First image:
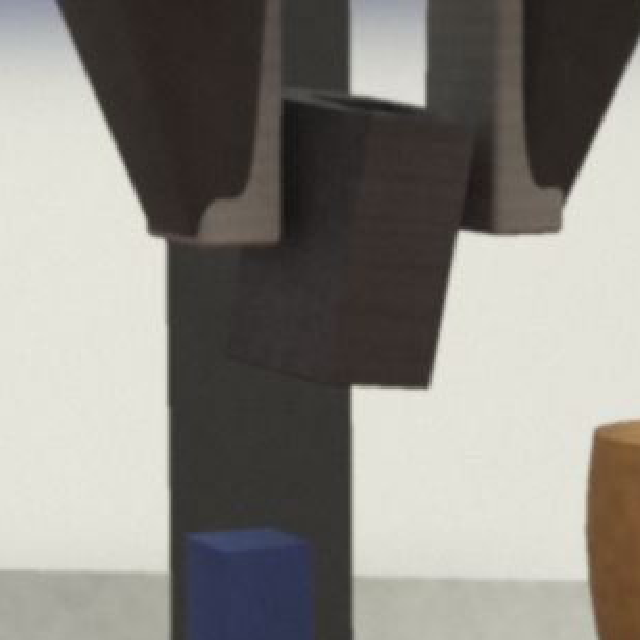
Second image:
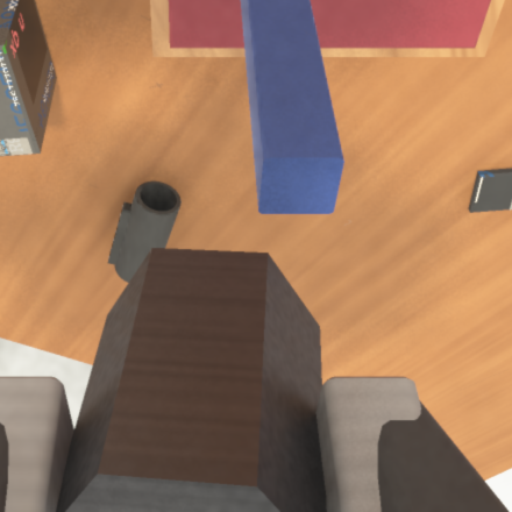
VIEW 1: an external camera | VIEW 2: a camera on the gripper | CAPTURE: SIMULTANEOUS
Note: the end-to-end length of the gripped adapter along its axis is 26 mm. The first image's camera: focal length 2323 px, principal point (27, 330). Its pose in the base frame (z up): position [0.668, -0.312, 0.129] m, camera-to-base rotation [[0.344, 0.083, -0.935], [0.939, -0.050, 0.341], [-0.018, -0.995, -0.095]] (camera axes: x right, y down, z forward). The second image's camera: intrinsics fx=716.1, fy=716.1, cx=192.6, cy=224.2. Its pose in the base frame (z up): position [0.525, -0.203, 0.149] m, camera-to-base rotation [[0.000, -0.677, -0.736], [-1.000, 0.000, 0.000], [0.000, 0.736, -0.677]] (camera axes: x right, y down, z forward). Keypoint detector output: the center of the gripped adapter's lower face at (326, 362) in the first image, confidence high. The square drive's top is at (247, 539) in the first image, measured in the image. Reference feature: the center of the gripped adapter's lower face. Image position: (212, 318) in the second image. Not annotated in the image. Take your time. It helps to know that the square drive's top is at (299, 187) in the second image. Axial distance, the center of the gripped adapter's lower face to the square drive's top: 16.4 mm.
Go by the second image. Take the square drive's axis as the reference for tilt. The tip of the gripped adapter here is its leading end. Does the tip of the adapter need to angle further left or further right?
Further left
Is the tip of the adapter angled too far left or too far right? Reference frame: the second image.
Too far right
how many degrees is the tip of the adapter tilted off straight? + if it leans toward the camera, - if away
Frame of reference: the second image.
-9°
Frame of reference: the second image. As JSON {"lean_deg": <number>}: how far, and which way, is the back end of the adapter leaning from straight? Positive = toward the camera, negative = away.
{"lean_deg": 9}
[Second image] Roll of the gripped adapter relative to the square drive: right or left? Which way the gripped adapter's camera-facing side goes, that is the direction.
Left
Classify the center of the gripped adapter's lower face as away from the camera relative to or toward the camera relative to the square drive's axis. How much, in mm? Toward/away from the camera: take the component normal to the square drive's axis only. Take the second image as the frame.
Away, 2.8 mm
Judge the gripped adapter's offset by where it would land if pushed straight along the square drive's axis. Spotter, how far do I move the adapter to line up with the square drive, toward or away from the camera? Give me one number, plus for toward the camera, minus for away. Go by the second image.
+2.8 mm
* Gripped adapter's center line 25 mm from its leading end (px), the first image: (368, 116)
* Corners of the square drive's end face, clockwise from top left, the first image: (183, 535), (270, 527), (313, 543), (223, 551)
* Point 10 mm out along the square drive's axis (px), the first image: (246, 438)
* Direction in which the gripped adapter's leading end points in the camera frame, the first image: [-0.14, 0.97, 0.20]
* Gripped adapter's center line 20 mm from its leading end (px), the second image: (191, 482)
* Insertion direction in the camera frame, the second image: [0.00, -0.74, 0.68]
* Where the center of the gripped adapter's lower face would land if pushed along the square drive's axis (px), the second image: (209, 210)
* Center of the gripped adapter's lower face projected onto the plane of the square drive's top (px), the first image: (327, 523)
